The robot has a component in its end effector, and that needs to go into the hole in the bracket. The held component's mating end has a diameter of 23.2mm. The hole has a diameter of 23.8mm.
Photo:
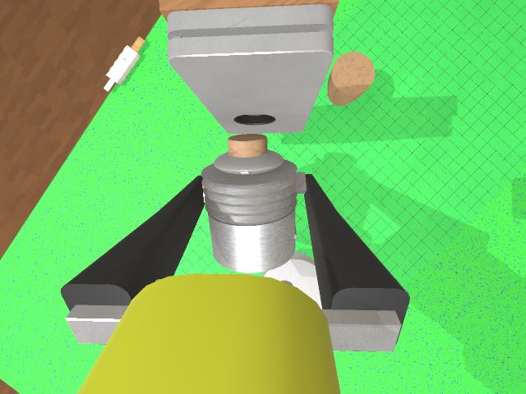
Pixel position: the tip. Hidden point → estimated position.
(247, 137)
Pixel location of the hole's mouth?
(254, 119)
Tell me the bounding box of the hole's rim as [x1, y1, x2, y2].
[235, 114, 273, 124]
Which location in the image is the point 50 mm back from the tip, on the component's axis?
(252, 214)
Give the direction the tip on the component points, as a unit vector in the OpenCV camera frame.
[-0.04, -0.92, -0.39]
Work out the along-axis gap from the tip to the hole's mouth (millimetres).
13 mm
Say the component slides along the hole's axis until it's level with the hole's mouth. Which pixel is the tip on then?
(246, 115)
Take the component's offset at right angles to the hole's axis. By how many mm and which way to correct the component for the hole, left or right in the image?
5 mm right
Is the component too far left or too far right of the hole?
left
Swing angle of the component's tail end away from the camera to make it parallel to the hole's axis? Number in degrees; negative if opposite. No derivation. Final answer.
-22
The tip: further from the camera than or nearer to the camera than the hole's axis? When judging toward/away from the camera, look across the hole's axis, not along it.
Nearer
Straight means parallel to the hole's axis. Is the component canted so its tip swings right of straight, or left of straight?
Left
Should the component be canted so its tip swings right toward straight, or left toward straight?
Right
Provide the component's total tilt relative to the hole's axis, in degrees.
22°
